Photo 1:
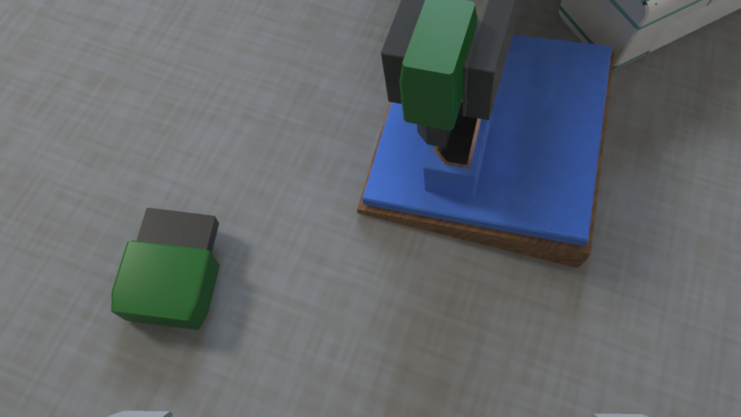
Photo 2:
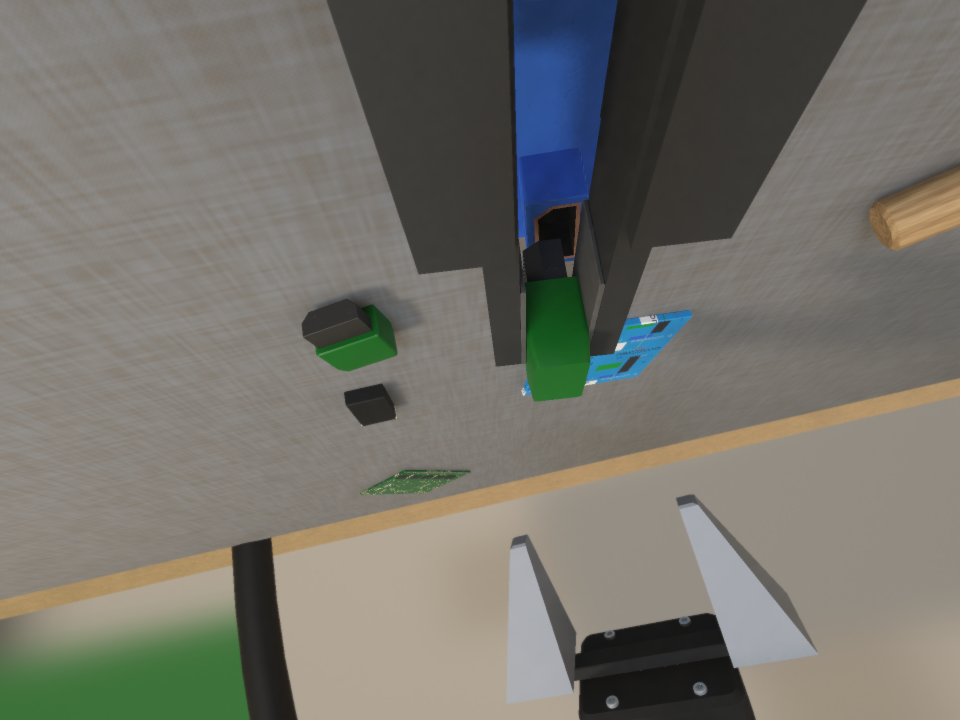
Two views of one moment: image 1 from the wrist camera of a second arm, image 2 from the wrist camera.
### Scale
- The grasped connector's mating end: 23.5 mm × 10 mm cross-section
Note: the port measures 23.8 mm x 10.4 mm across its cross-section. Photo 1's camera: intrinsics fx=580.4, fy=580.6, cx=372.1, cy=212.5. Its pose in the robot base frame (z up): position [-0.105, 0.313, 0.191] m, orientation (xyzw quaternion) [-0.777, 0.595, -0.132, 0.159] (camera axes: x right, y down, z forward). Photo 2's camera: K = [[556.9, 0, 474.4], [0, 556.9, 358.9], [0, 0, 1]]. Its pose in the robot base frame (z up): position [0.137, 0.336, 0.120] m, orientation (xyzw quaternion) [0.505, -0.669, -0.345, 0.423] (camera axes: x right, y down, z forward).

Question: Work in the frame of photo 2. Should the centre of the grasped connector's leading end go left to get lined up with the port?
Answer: no
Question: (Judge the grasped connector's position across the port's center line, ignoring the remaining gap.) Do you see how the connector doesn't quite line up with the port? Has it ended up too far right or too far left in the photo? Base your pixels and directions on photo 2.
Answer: It's ended up too far left.
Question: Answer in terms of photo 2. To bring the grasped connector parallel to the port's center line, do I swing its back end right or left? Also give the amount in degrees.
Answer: left, 1°
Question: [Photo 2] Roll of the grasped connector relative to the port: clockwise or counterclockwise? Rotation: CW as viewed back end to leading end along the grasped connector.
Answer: clockwise
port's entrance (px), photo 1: [458, 131]
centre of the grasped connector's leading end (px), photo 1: [439, 114]
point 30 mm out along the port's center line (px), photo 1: [459, 71]
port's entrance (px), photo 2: [556, 234]
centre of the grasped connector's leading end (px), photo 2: [540, 264]
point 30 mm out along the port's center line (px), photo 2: [572, 327]
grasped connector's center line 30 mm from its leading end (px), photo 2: [556, 361]
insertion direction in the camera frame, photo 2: [-0.08, -0.91, 0.40]
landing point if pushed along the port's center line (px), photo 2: [536, 238]
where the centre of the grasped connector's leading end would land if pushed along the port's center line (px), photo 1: [440, 130]
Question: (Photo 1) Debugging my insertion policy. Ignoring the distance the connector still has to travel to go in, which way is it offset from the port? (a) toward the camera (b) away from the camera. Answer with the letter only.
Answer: b
